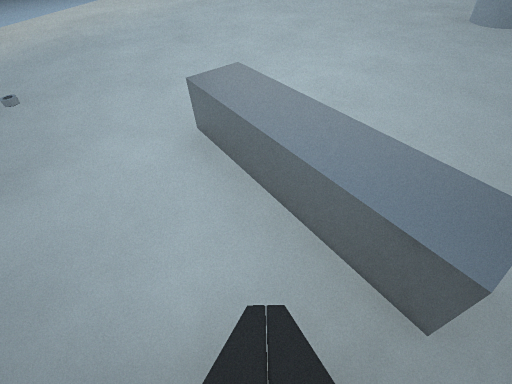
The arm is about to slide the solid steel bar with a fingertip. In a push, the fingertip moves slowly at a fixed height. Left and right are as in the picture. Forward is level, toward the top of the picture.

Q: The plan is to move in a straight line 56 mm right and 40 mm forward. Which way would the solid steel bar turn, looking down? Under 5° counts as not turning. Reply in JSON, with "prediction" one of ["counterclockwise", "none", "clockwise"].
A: {"prediction": "counterclockwise"}
